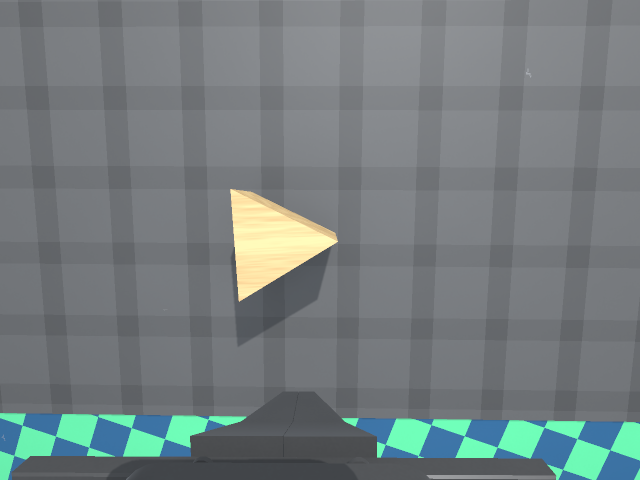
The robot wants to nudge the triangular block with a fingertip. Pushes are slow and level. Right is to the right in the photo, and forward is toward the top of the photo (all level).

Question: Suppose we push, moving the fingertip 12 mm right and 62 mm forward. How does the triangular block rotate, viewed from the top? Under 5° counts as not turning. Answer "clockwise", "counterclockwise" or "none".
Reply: counterclockwise

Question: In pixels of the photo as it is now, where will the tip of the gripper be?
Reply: (331, 226)

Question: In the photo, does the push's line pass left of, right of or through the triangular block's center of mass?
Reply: Right of it

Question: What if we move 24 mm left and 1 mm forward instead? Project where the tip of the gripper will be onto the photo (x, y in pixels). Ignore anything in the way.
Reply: (234, 392)

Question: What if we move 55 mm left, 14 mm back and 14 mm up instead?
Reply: (129, 458)

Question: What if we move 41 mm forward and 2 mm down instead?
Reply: (298, 286)
